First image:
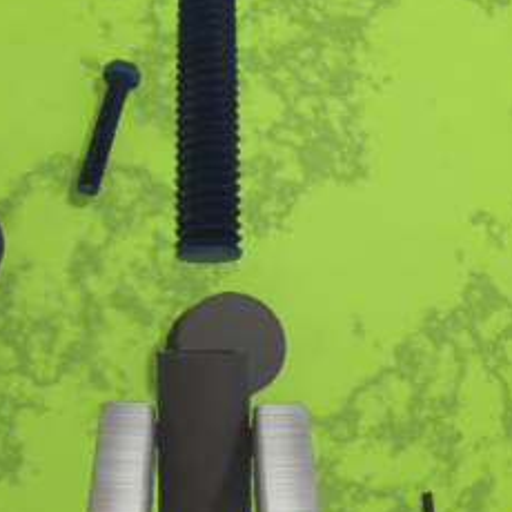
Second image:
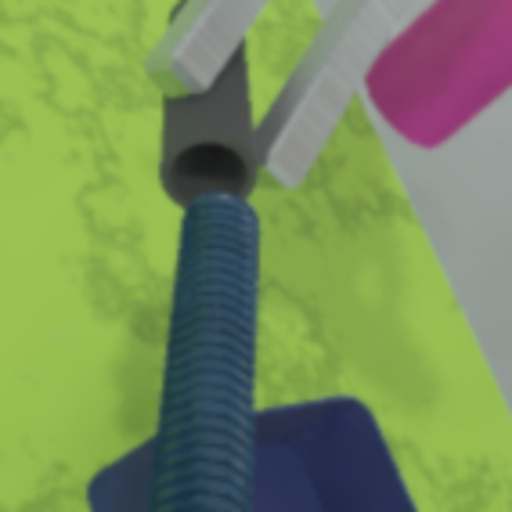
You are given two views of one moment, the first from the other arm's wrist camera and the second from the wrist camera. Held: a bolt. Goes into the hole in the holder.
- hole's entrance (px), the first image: (203, 352)
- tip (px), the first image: (208, 258)
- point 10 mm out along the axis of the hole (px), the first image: (202, 295)
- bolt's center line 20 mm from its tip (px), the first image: (207, 148)
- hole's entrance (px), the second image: (208, 175)
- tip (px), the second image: (220, 221)
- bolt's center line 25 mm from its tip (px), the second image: (211, 344)
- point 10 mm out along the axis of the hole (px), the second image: (209, 211)
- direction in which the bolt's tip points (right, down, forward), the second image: [0.02, -0.48, 0.88]
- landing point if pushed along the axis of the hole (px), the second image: (218, 160)
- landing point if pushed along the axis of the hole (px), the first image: (209, 353)

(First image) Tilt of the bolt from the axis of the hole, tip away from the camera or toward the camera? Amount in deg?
5 degrees toward

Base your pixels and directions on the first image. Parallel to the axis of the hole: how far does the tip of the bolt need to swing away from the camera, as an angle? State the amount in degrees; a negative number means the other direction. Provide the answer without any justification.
5

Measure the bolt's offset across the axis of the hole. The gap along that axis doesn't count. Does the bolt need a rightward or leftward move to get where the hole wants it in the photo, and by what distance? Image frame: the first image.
Leftward, 1.1 mm

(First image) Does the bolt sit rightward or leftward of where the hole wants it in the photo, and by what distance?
Rightward, 1.1 mm

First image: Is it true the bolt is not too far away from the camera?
Yes

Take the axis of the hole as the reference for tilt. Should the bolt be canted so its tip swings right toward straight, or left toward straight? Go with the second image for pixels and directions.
Left

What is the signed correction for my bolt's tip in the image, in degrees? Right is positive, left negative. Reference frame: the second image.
-4°
